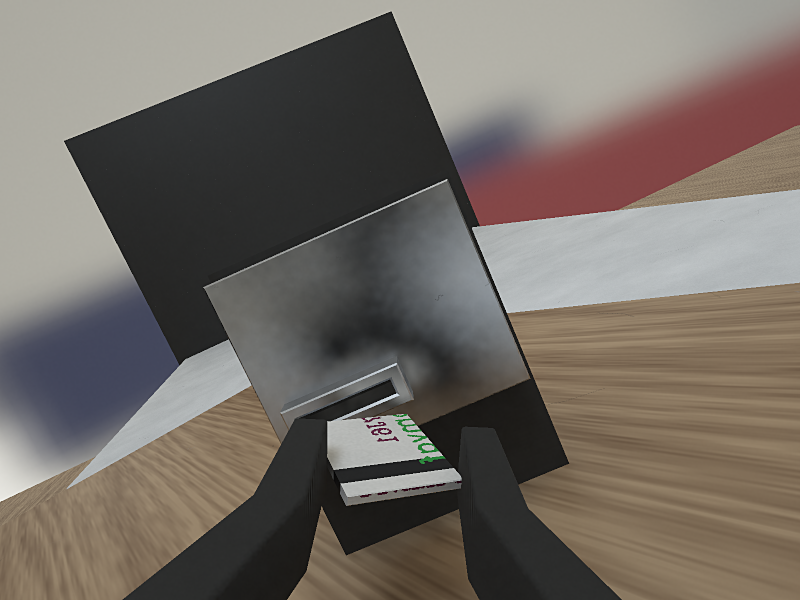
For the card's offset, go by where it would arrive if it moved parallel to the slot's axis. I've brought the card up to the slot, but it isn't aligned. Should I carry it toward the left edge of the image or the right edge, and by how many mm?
The left edge, 3.8 mm
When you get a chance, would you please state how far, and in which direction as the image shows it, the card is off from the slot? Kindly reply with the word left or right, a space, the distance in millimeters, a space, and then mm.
right 3.8 mm
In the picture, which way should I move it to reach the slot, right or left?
left
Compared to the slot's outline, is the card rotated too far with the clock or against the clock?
with
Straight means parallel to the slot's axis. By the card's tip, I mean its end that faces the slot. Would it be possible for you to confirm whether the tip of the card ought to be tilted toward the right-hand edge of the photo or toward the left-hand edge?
It ought to be tilted toward the right-hand edge.
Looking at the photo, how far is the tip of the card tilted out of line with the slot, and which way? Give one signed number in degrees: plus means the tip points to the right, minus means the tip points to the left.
-20°
